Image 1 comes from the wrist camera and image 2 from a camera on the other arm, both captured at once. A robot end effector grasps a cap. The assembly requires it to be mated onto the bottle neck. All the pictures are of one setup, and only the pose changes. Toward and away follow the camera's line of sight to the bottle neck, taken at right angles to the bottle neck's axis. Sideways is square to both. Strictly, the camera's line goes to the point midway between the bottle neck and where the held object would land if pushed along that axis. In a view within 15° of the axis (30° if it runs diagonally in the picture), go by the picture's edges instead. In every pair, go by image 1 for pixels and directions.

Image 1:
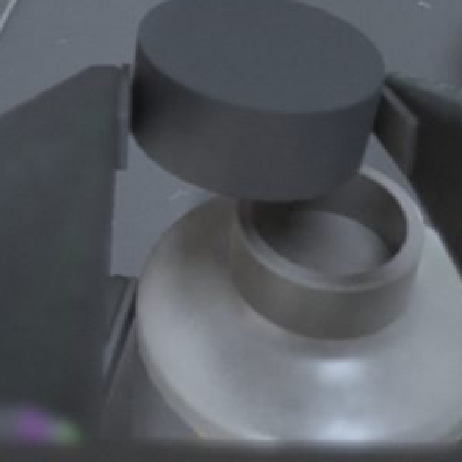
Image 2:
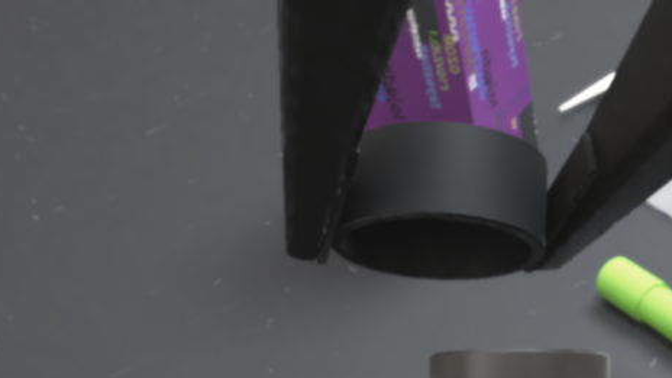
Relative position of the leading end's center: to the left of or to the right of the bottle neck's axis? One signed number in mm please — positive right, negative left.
-11.8

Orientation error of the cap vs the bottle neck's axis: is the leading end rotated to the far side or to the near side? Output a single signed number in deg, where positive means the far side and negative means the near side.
-7

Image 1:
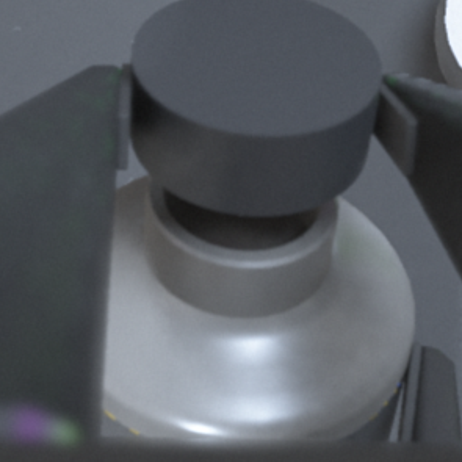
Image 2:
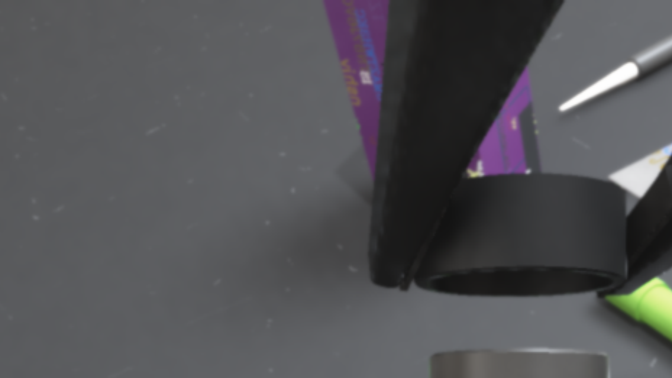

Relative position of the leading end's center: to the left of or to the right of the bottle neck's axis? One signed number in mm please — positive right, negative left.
0.0

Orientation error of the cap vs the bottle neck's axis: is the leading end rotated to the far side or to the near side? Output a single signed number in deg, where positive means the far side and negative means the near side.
0

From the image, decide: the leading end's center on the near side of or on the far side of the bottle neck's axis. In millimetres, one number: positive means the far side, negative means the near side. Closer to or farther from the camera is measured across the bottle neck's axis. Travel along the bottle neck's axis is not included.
0.0

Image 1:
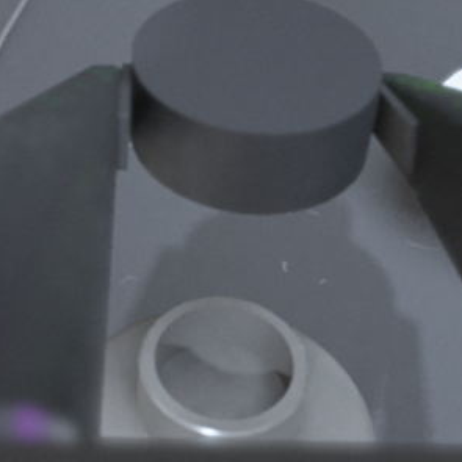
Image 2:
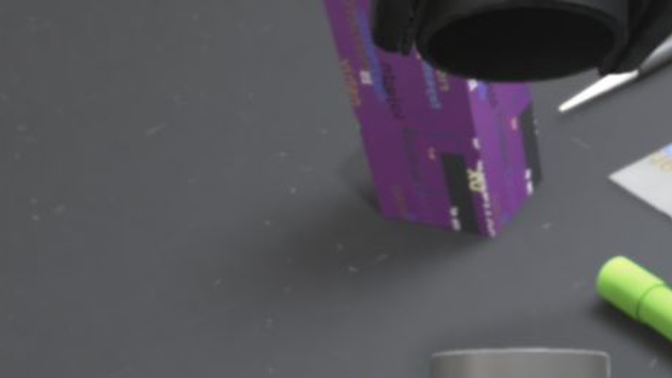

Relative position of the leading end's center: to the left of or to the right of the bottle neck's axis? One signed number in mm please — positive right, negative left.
0.1

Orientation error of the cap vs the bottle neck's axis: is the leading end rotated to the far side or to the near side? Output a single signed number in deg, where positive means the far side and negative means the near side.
0

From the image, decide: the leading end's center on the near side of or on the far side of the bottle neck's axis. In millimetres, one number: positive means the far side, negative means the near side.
-0.2

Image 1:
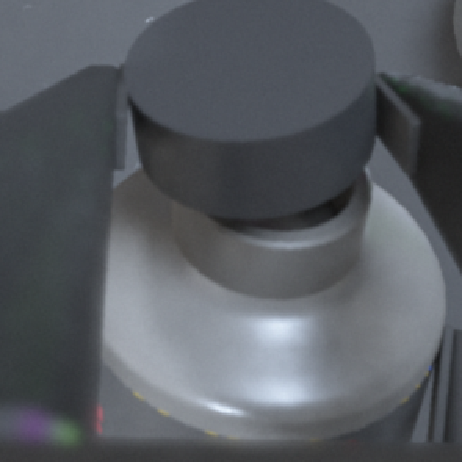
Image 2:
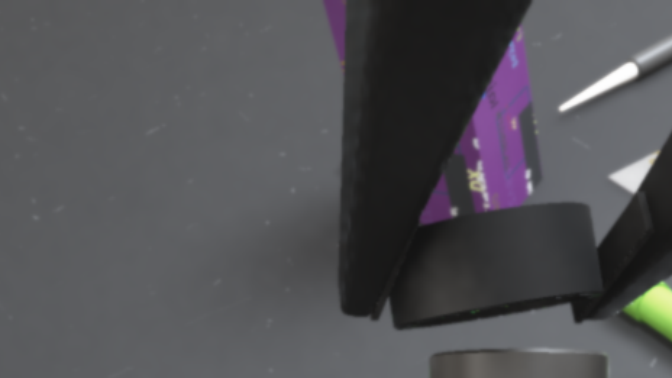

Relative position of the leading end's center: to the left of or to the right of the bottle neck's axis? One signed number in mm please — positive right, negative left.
-3.0

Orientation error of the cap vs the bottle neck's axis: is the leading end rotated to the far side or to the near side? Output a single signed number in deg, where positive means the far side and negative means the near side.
2

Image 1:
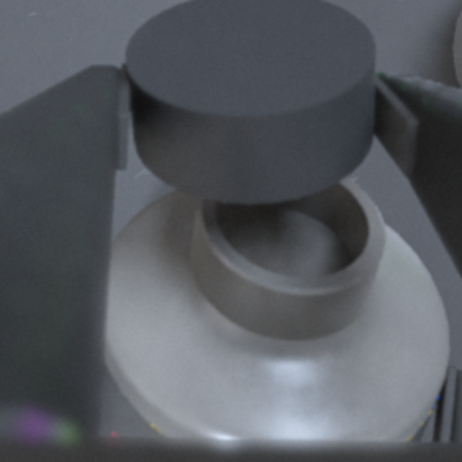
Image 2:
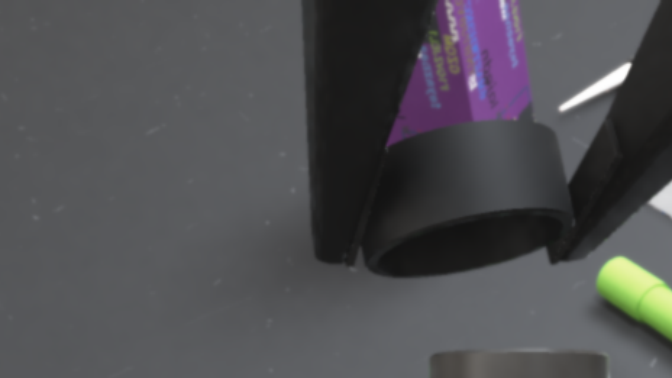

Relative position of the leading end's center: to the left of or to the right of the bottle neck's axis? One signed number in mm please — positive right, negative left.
-7.1

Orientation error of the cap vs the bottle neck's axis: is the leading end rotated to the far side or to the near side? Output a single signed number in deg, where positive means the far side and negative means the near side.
-5

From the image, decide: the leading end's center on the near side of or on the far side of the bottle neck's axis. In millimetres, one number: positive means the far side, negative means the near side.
-1.7

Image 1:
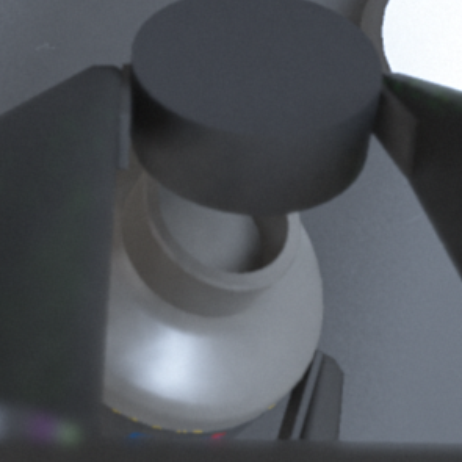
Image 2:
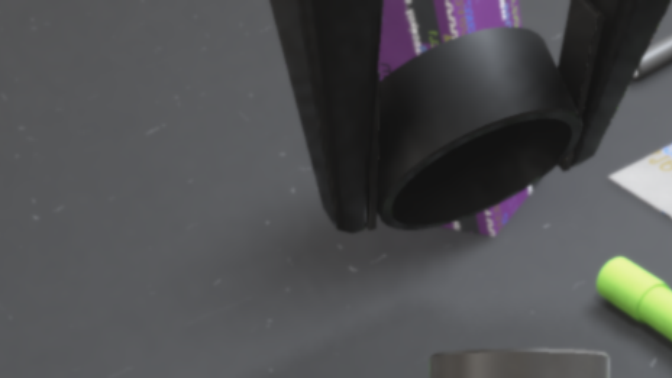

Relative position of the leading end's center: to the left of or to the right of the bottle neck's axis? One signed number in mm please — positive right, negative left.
-3.7

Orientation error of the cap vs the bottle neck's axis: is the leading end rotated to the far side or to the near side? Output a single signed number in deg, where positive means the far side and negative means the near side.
-2

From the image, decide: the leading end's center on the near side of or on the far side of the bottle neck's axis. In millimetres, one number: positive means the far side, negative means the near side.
-7.8
